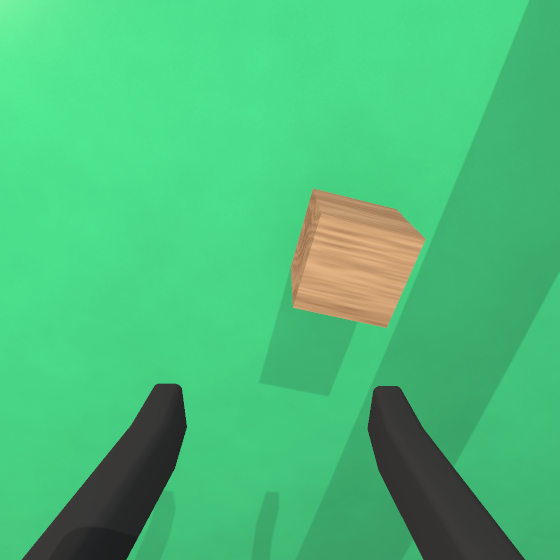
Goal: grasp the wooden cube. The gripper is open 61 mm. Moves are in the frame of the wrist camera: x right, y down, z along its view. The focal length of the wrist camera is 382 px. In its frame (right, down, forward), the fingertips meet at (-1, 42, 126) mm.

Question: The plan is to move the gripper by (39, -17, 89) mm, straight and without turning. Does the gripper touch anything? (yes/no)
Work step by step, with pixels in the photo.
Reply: Path of the gripper's tip: (277, 409) to (348, 325)
Height above the table: 94 mm to 6 mm
Nothing is in the way.
Answer: no

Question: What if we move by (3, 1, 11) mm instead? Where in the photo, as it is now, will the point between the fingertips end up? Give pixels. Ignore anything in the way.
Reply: (285, 401)

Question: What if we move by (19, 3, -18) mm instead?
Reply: (344, 442)
